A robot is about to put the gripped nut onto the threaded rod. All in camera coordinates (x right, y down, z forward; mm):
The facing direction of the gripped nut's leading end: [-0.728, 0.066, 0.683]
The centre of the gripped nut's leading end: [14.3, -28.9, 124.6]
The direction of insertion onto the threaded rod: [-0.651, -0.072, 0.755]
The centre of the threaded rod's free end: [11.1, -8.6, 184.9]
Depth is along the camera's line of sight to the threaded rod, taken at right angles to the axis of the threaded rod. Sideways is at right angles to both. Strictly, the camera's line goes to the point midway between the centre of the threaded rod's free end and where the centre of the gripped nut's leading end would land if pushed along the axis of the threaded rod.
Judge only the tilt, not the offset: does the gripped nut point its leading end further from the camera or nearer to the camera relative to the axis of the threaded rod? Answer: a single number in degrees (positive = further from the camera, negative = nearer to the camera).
-7
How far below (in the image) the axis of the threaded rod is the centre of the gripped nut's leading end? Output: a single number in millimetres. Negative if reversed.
-27.2
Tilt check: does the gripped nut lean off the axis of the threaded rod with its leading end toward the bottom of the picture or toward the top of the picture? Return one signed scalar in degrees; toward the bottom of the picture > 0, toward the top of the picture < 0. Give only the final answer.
7
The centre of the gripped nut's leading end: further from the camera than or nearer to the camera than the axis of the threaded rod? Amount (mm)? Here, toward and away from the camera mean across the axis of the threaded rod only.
34.5 mm nearer
